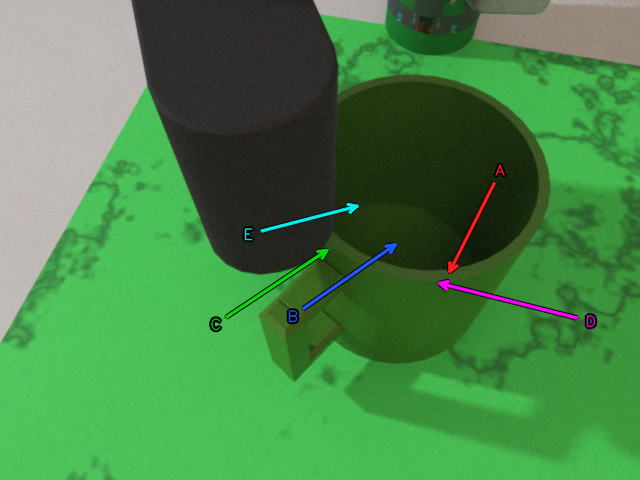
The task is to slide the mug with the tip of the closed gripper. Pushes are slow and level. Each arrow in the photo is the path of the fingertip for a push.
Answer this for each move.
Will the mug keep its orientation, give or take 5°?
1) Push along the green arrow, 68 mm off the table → Yes
